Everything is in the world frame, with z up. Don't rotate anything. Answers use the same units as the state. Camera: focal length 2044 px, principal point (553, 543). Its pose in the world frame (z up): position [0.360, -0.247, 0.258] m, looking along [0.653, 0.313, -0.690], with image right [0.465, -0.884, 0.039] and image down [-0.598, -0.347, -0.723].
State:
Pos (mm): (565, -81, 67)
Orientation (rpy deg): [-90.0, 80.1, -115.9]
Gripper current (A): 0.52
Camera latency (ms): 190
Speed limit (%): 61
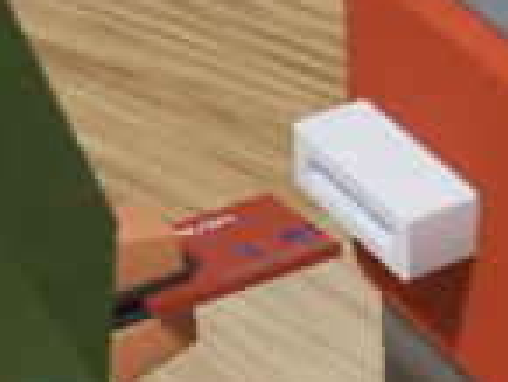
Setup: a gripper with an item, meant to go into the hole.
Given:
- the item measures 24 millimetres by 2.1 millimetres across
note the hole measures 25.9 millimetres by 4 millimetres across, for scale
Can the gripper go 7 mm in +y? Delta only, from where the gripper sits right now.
(0, 7, 0)
